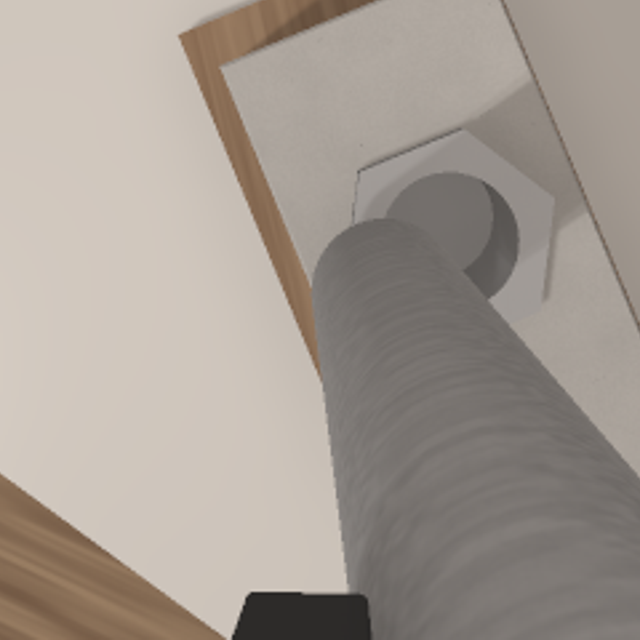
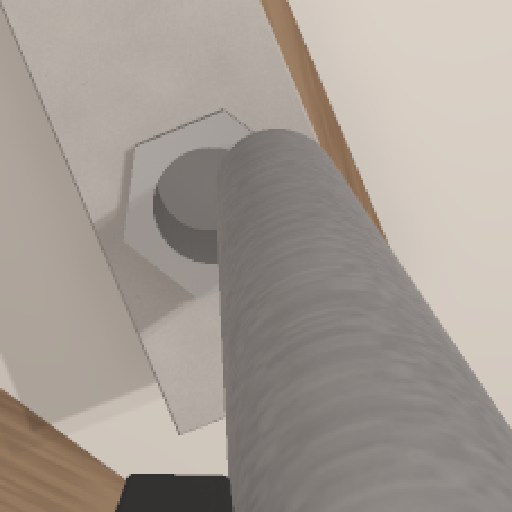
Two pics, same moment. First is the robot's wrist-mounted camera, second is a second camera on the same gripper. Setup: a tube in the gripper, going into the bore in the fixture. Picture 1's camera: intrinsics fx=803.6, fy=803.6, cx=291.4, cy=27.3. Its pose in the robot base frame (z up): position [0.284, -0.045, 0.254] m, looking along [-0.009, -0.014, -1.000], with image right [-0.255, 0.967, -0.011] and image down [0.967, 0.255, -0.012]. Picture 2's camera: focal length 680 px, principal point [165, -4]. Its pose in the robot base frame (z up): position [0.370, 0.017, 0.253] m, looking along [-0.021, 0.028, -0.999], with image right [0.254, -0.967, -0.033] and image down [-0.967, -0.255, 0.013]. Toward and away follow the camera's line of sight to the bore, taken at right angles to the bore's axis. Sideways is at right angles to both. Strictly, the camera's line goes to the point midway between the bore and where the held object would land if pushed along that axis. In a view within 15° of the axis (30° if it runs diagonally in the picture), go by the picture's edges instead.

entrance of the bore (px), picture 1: [449, 241]
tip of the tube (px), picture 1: [384, 292]
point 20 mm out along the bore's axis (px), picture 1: [469, 268]
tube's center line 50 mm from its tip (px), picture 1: [430, 397]
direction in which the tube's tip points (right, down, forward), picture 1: [-0.01, 0.04, 1.00]
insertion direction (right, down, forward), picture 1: [0.01, 0.01, 1.00]
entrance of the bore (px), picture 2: [211, 205]
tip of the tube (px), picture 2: [276, 189]
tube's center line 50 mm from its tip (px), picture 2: [309, 289]
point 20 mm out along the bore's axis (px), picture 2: [214, 234]
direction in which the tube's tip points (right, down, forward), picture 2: [0.06, -0.04, 1.00]
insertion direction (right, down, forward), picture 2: [0.03, -0.01, 1.00]
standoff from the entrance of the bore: 0.0109 m
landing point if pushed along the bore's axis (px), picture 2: [271, 177]
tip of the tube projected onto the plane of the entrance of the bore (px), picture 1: [379, 276]
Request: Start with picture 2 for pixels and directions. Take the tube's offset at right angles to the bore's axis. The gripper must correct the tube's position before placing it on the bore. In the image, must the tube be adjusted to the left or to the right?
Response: To the left
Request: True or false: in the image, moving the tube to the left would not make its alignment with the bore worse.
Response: True
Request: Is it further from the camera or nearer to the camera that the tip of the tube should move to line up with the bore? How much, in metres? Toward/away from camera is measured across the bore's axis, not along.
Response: further, 0.0033 m
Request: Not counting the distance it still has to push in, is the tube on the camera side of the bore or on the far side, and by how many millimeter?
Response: On the camera side, 3.3 mm.
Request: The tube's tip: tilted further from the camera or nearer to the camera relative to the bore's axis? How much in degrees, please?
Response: nearer, 1.2 degrees
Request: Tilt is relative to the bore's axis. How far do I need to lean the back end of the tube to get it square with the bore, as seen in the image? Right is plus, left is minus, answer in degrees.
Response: 1.7°
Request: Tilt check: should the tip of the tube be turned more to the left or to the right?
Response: left
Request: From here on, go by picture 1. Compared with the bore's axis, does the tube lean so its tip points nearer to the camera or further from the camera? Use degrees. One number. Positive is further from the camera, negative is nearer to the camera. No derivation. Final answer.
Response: 0.8
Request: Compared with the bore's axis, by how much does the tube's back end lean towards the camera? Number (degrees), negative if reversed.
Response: 0.8
